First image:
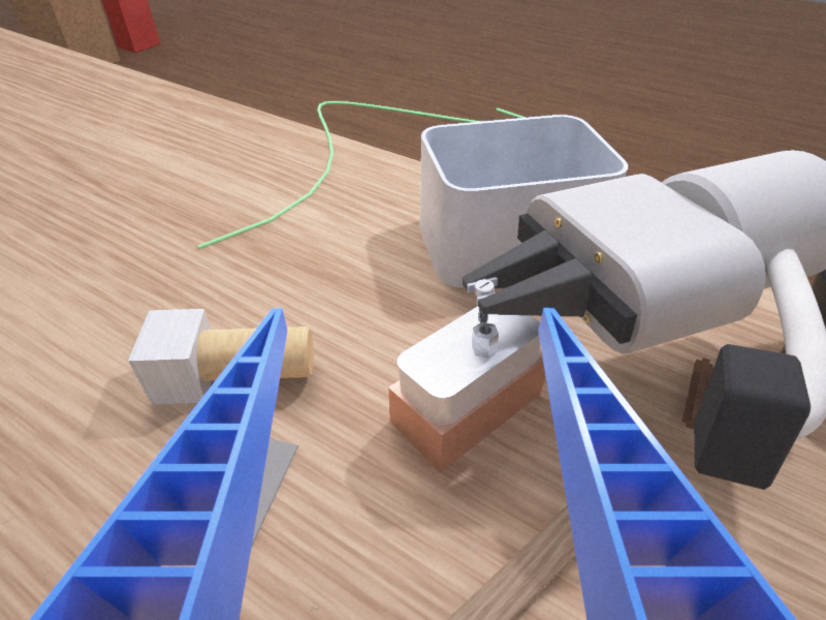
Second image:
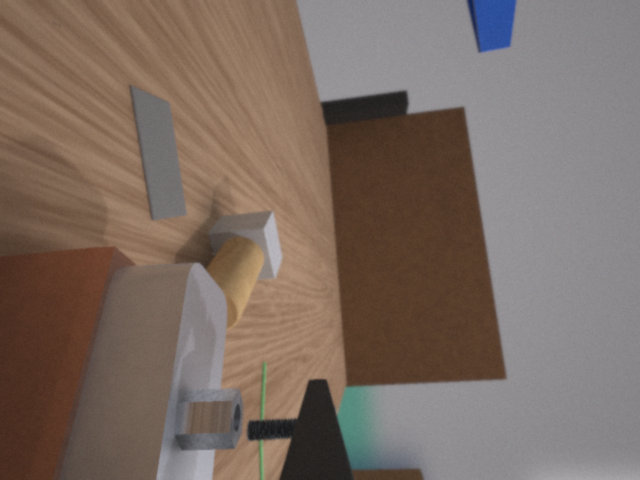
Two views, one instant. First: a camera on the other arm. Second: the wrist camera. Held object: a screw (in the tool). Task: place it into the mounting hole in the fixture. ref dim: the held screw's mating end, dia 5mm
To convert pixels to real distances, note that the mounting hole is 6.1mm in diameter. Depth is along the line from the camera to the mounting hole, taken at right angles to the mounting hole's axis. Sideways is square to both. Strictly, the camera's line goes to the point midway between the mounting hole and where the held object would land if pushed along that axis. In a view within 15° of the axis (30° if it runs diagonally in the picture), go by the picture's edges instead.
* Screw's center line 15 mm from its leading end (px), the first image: (483, 296)
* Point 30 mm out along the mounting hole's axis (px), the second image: (361, 413)
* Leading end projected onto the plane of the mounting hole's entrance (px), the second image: (240, 430)
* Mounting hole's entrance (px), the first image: (485, 330)
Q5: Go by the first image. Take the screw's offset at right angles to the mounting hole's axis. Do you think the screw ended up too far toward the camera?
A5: No
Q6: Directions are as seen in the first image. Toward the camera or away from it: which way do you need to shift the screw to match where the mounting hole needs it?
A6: Toward
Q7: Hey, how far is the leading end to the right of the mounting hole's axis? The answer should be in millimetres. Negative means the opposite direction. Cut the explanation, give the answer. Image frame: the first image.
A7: -1
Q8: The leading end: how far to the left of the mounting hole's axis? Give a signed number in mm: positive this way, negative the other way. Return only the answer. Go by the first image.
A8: 1
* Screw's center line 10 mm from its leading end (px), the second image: (288, 428)
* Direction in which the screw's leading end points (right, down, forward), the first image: [0.05, 0.76, 0.65]
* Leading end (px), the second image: (248, 430)
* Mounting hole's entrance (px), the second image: (237, 417)
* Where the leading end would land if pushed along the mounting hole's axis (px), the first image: (482, 323)
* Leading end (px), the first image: (483, 320)
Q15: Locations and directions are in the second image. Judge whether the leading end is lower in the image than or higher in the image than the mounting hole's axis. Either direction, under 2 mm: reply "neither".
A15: Lower
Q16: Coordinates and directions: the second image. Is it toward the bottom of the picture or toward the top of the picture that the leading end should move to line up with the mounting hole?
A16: Up
